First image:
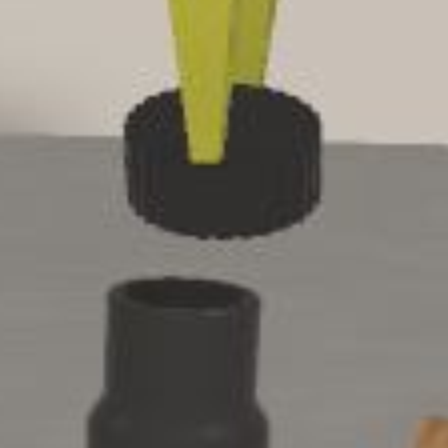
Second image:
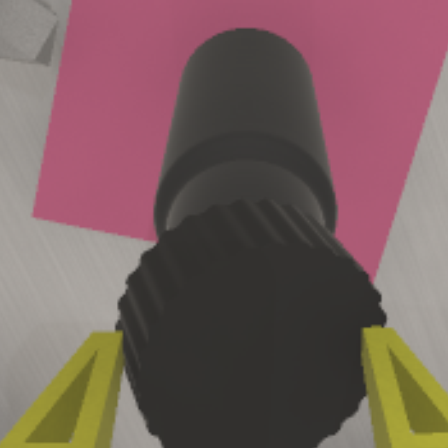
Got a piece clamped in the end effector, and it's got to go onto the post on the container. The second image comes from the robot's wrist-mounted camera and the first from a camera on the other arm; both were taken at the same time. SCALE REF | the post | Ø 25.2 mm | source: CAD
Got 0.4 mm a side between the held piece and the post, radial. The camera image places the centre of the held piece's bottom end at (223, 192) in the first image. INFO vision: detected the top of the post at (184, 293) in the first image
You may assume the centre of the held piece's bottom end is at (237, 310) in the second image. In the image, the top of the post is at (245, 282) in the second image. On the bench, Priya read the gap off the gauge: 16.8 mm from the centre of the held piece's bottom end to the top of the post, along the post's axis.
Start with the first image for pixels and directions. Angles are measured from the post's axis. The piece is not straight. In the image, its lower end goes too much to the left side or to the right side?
right
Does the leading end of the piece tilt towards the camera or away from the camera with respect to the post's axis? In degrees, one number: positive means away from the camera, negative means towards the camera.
+17.6
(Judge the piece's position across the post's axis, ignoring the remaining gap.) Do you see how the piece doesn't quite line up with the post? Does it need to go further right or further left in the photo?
It needs to go further left.
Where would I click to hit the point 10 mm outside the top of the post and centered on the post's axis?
(186, 232)
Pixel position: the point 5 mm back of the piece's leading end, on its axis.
(223, 164)
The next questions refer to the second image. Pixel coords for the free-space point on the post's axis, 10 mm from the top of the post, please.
(245, 319)
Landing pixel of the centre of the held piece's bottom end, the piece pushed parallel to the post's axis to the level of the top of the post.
(238, 248)
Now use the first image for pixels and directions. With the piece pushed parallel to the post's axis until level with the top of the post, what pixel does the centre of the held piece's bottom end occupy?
(218, 295)
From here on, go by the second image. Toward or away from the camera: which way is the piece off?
Toward the camera
